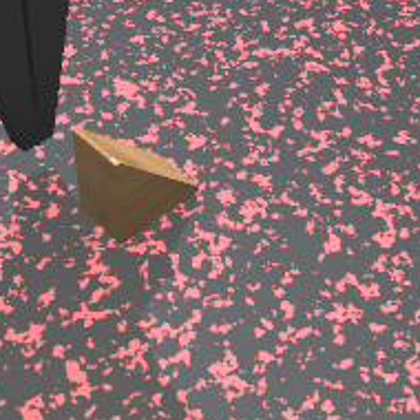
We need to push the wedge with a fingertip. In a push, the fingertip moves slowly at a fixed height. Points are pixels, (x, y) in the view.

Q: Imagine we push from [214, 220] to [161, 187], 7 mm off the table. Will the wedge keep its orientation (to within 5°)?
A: No
